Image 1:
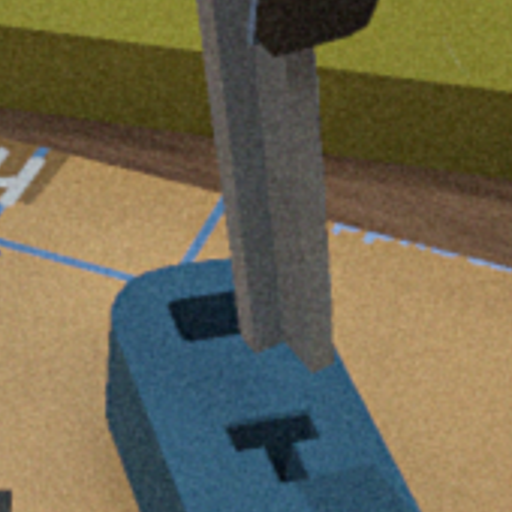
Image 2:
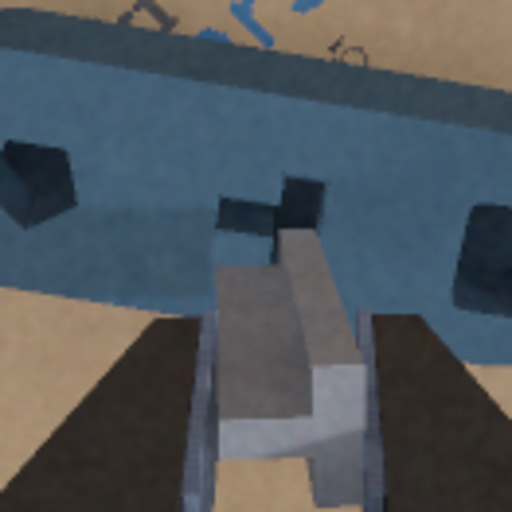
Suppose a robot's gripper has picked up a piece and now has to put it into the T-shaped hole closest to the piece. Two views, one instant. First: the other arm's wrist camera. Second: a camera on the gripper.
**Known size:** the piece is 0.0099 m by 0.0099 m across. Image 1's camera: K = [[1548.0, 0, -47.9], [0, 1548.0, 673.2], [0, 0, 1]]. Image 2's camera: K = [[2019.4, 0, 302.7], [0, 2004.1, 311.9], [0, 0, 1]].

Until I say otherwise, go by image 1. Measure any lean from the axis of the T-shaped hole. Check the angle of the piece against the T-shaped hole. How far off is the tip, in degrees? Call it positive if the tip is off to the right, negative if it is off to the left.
+11°
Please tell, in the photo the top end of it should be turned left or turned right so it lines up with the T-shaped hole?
right
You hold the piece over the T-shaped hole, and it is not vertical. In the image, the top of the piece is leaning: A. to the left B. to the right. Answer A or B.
A
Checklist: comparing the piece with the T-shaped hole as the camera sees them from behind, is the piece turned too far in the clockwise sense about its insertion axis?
No
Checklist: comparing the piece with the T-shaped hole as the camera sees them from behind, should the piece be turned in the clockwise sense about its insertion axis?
Yes
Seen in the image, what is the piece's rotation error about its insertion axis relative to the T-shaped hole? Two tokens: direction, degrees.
anticlockwise 11
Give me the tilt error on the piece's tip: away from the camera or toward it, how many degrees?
Away from the camera, 5°
